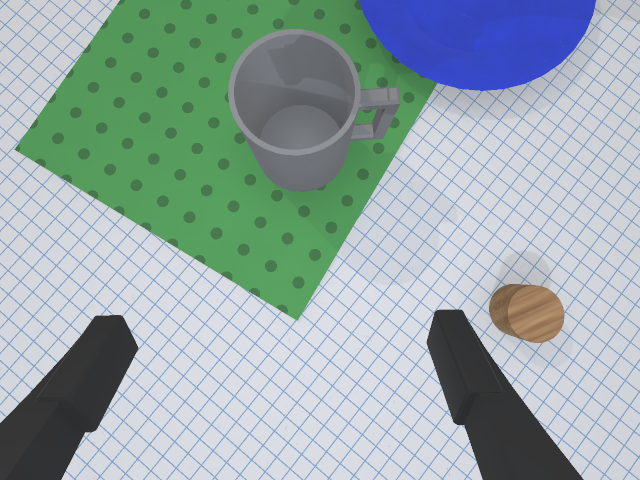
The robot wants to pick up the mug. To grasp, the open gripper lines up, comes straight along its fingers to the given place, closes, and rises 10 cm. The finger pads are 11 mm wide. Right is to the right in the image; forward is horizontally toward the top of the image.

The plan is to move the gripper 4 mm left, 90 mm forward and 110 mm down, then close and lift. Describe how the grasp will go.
It slips out as the fingers close.

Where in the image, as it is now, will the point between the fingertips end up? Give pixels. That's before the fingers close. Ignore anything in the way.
[295, 152]

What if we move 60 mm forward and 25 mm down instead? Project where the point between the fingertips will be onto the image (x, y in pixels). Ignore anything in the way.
[290, 150]

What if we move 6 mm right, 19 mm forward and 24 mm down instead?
[306, 263]

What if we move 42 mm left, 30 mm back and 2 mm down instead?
[127, 440]

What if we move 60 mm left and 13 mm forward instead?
[66, 280]
